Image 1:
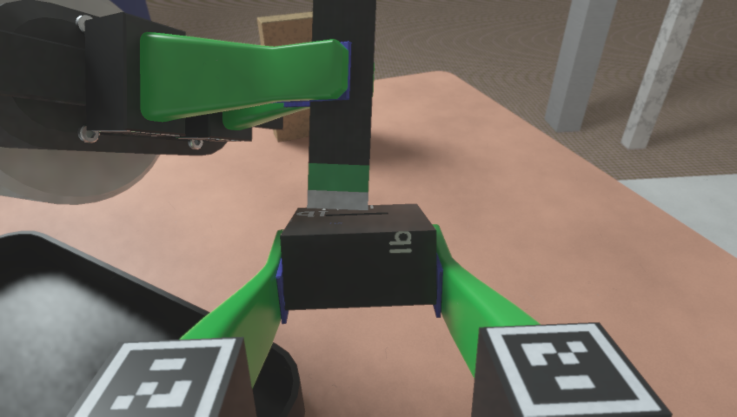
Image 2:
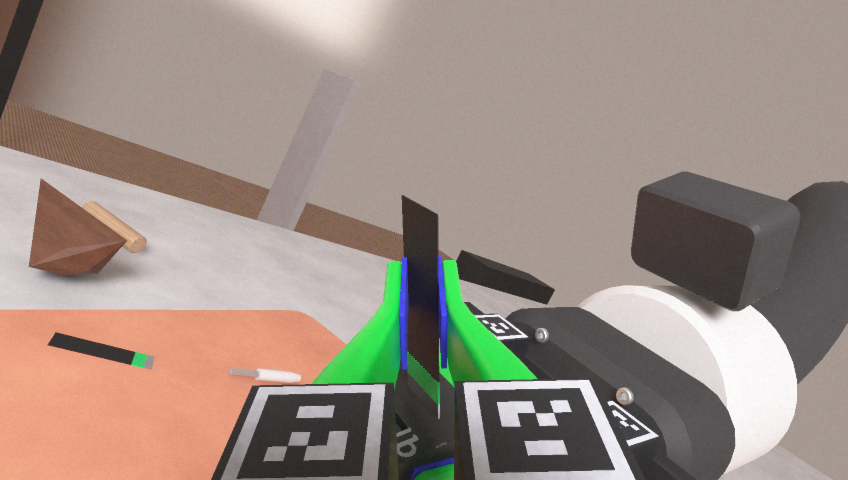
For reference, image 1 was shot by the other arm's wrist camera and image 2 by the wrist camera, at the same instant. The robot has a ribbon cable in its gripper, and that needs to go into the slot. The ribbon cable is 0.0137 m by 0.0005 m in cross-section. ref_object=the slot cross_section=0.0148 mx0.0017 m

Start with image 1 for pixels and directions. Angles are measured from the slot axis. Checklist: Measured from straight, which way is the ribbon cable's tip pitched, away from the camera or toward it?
The tip is pitched 6° toward the camera.

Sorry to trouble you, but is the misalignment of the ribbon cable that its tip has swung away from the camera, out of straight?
No

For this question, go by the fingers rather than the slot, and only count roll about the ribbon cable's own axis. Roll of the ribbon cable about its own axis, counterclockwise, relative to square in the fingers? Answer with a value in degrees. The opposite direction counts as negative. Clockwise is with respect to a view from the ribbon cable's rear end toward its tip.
30

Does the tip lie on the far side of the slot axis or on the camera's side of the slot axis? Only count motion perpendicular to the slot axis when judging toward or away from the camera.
camera's side

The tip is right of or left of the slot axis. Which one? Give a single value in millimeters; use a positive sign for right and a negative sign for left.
-4.3

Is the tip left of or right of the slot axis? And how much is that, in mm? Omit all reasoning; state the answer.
4.3 mm left

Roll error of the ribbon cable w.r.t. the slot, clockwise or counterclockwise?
clockwise

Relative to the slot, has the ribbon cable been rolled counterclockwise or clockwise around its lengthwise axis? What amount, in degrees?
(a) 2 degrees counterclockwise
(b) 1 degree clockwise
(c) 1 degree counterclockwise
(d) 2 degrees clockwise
d

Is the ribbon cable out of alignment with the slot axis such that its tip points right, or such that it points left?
left

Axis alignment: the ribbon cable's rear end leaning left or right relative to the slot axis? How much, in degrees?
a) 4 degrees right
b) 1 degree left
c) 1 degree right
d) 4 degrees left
a
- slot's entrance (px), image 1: (356, 214)
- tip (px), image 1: (337, 209)
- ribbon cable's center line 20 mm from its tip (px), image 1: (340, 119)
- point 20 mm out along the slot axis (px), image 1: (353, 129)
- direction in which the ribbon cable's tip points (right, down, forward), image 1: [-0.04, 0.99, 0.09]
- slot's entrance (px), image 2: (389, 407)
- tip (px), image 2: (423, 401)
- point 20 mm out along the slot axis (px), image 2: (396, 336)
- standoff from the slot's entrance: 2.7 mm
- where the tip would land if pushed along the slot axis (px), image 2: (422, 410)
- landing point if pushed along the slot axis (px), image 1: (338, 220)

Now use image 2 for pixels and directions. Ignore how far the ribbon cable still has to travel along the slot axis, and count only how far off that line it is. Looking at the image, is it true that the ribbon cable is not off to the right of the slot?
No
